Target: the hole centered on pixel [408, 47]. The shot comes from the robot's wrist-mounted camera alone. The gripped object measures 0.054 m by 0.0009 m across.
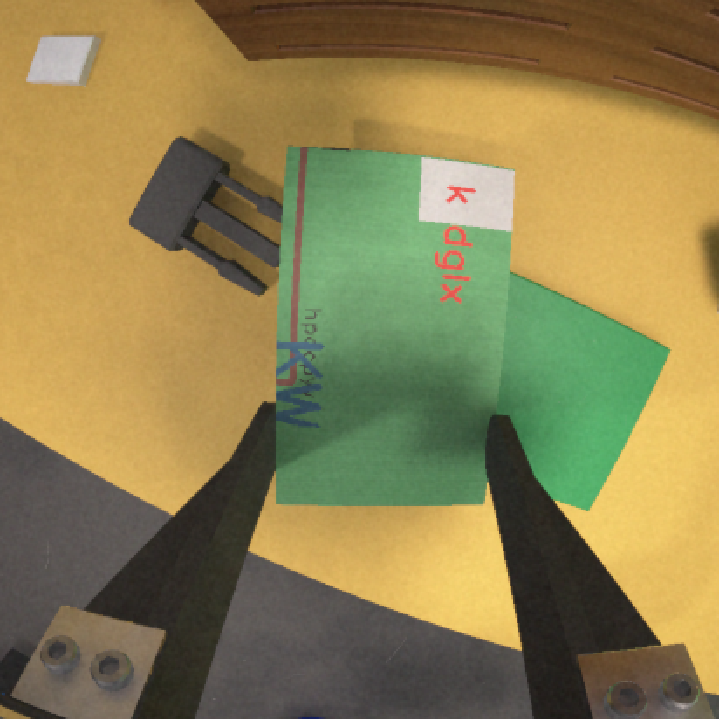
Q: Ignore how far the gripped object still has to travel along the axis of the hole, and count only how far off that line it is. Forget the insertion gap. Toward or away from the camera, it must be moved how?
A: Toward the camera

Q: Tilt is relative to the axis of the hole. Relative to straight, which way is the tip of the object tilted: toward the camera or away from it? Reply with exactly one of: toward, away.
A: away

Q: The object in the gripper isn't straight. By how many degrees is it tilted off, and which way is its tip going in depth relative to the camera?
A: 5.3°, tip away from the camera

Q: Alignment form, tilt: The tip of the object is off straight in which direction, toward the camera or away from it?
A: The tip is off straight by 5.3° away from the camera.
